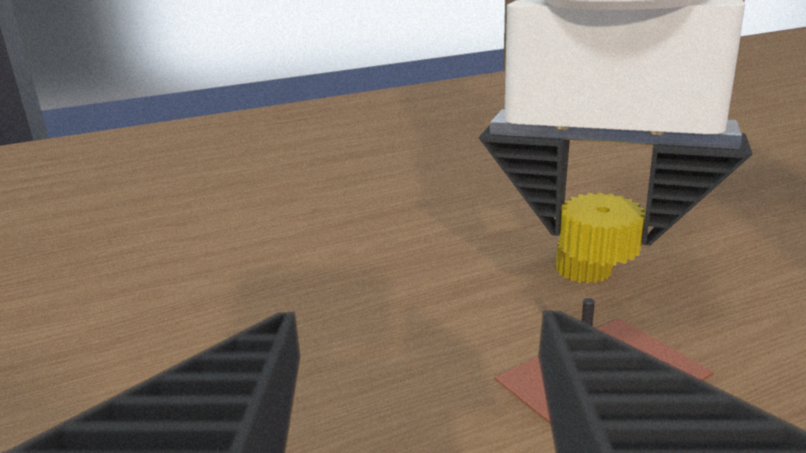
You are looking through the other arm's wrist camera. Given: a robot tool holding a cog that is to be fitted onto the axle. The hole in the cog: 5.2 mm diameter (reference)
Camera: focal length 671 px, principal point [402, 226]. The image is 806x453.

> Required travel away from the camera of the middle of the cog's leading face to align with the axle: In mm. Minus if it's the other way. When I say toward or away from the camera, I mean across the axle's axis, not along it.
0
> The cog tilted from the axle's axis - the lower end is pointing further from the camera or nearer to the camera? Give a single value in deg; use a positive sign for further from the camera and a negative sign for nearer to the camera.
3
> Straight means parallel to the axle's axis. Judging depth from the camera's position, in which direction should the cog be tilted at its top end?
Away from the camera's position
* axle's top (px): [589, 300]
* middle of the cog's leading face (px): [599, 245]
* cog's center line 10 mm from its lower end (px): [601, 223]
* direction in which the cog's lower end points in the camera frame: [0.05, 0.88, 0.47]
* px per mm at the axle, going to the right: 2.4
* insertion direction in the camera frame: [0.04, 0.90, 0.43]
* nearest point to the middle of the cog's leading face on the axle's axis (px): [593, 244]
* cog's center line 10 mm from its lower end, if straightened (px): [601, 223]
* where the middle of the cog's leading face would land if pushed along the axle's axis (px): [594, 301]
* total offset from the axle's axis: 2 mm
